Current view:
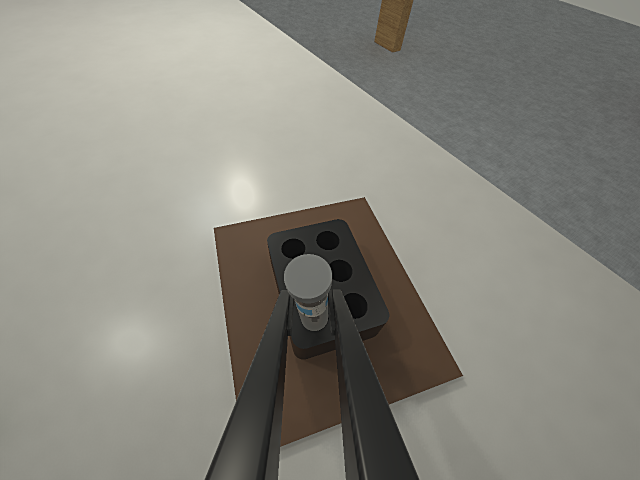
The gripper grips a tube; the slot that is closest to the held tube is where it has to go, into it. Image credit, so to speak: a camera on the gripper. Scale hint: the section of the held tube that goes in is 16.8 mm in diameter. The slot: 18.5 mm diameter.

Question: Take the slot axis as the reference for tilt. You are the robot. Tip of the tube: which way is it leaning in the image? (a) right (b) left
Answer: a
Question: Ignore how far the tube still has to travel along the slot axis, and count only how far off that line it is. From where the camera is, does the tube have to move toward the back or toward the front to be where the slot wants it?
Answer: back
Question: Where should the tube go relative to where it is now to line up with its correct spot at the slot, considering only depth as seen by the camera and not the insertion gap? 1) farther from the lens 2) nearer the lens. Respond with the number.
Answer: 1
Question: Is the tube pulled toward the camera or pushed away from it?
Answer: pulled
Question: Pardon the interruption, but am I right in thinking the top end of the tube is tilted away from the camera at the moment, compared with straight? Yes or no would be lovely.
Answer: No
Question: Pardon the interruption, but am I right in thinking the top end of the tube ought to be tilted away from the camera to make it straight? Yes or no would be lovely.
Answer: Yes
